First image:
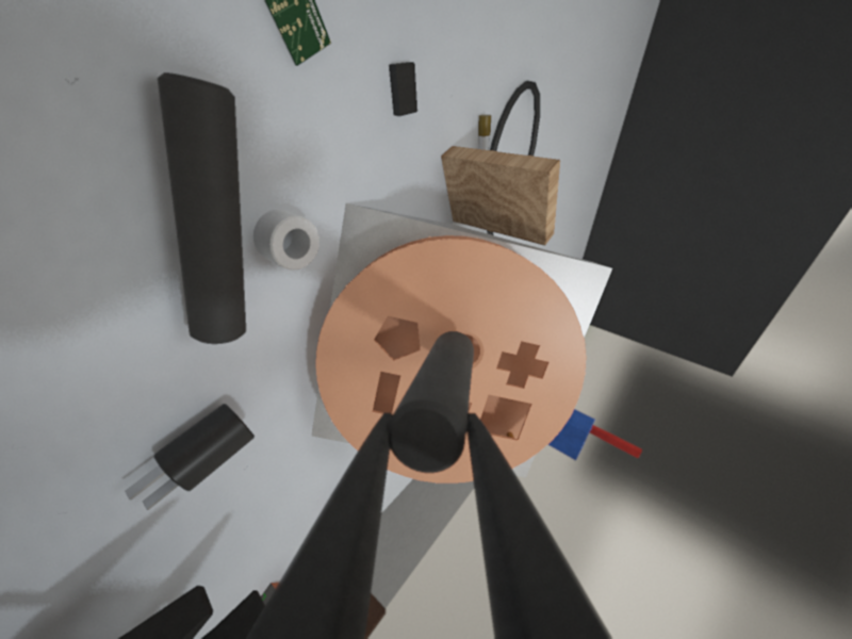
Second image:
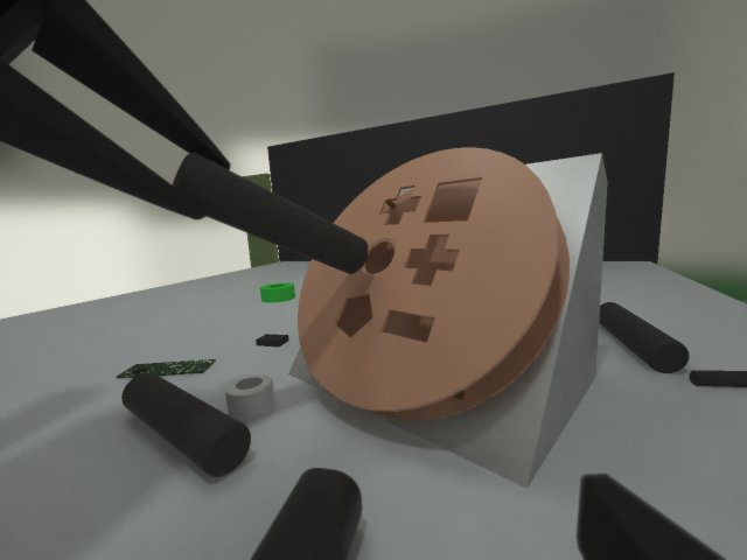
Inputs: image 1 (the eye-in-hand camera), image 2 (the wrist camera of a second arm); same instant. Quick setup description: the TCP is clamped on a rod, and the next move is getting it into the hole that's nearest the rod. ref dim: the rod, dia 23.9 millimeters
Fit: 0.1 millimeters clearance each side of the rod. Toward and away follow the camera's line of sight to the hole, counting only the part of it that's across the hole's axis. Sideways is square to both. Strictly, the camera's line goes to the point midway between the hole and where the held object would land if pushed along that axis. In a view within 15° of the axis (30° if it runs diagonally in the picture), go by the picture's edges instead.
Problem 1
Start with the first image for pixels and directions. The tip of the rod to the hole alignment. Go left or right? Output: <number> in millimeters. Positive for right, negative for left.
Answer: 4

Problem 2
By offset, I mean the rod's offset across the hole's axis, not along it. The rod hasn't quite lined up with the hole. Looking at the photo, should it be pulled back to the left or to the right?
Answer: It should be pulled back to the right.

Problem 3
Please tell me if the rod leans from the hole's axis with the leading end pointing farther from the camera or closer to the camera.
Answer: Farther

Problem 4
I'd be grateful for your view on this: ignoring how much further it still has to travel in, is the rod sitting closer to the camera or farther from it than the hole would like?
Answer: closer

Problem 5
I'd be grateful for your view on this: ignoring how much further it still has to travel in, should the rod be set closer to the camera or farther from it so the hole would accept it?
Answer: farther

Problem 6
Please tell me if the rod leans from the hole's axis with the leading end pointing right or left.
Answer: Right

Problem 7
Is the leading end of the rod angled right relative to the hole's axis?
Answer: Yes
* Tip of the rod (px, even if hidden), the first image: (453, 350)
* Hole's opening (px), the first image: (461, 352)
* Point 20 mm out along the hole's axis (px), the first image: (464, 366)
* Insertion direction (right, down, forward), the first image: [0.00, -0.33, 0.94]
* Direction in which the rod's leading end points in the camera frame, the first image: [0.15, -0.19, 0.97]
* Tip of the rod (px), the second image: (357, 256)
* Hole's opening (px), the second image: (378, 256)
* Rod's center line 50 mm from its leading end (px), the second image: (287, 225)
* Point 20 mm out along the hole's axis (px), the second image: (359, 240)
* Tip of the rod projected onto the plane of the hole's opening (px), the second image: (368, 265)
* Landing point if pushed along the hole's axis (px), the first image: (452, 342)

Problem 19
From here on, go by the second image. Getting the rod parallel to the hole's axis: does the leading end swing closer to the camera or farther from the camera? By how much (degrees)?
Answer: Farther, 1°
